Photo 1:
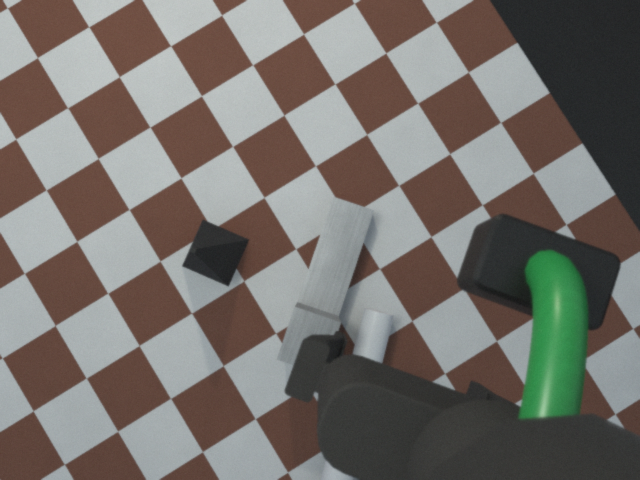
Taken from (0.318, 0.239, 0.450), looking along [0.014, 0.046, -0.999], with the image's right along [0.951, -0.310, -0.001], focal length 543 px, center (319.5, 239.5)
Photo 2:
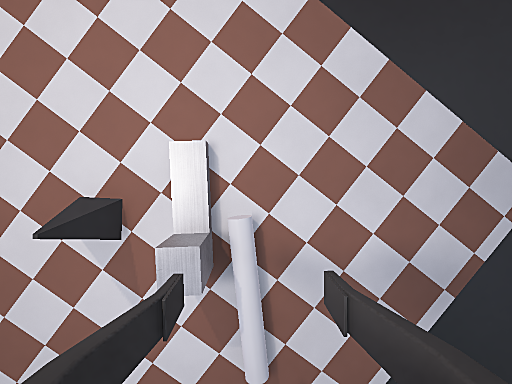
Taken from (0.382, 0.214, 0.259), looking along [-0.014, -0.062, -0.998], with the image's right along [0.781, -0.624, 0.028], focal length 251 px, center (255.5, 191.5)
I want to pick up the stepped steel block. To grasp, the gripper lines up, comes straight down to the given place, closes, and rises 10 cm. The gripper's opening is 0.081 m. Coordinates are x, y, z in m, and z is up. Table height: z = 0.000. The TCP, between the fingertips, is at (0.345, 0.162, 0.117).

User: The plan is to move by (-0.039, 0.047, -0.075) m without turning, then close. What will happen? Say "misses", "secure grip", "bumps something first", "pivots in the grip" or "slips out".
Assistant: secure grip

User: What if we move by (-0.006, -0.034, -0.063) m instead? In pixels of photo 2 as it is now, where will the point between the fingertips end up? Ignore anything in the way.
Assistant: (272, 289)

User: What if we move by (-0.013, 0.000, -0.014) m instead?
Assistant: (238, 291)

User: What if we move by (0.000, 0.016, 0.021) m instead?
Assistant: (235, 282)

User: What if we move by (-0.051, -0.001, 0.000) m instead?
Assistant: (187, 343)

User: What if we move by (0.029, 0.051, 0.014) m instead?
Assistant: (236, 190)

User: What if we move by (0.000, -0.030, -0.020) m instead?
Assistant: (281, 308)

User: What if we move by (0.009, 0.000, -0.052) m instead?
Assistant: (261, 252)

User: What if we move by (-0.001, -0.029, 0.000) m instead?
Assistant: (284, 326)
